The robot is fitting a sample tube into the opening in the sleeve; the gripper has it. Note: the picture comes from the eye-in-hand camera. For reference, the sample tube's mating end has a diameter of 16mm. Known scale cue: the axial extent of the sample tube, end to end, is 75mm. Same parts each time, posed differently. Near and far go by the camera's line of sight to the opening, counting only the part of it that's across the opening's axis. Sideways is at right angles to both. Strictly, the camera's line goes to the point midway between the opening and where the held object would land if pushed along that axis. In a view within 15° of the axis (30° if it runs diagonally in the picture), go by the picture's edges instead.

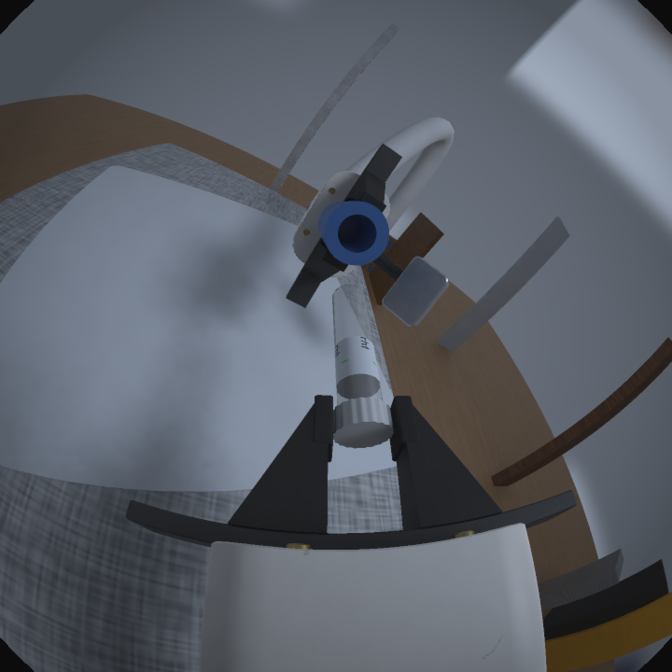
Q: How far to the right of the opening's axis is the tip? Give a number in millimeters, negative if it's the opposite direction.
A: -4.8
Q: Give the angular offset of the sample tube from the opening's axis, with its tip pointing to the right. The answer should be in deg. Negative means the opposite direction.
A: 4
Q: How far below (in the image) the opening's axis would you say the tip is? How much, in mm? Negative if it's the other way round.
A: 31.4
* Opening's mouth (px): x=357, y=233

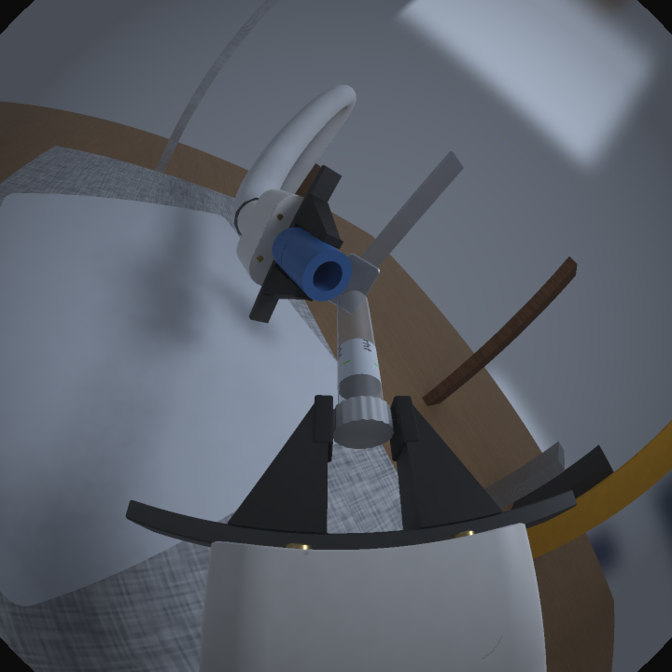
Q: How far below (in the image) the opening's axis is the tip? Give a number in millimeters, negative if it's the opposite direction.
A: 2.2
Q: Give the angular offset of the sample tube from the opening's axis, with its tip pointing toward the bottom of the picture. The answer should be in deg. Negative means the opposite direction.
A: -22
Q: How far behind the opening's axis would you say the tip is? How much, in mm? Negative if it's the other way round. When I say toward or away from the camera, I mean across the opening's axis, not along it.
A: 2.1
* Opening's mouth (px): x=328, y=276

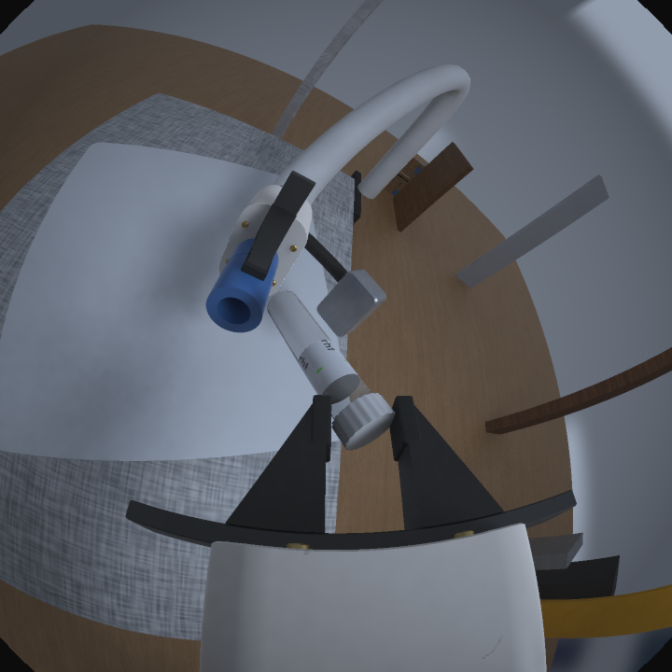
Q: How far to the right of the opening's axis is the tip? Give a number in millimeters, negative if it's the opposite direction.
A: 22.6
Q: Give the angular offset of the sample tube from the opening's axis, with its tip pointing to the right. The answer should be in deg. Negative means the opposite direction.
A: -27
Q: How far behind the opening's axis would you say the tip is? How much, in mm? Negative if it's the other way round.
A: -20.4
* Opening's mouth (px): x=233, y=311

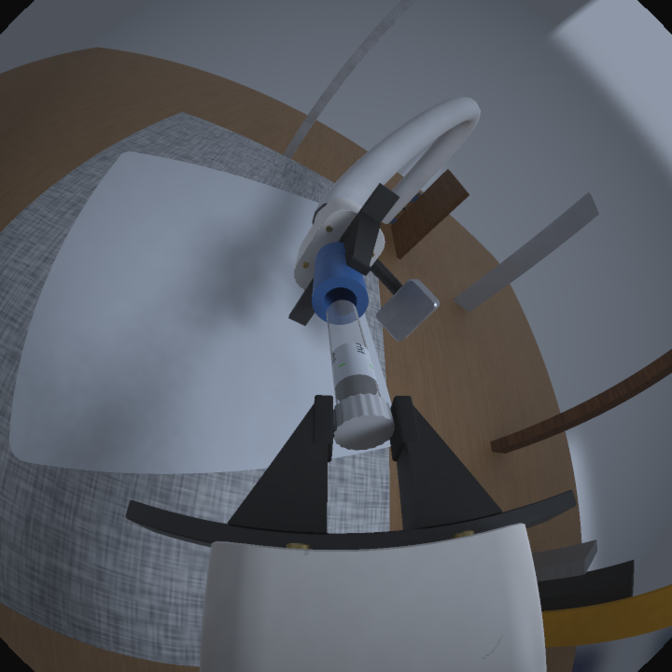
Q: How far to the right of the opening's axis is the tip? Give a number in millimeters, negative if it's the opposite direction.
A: 0.2
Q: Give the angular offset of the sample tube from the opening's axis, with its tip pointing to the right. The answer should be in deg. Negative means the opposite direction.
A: -3
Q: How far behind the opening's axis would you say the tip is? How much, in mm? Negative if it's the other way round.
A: -2.0
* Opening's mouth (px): x=340, y=302

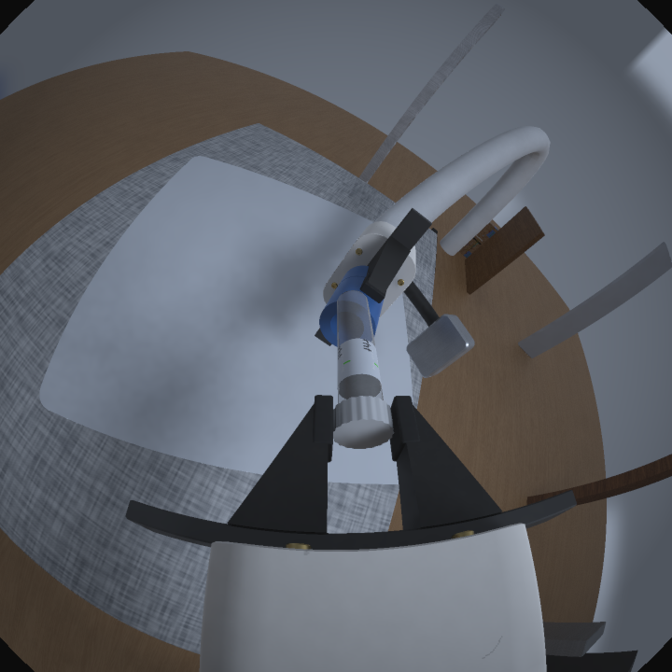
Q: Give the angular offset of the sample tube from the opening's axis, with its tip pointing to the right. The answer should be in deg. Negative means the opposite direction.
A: -16
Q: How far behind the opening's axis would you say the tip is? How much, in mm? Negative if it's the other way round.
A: -16.8
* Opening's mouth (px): x=347, y=326
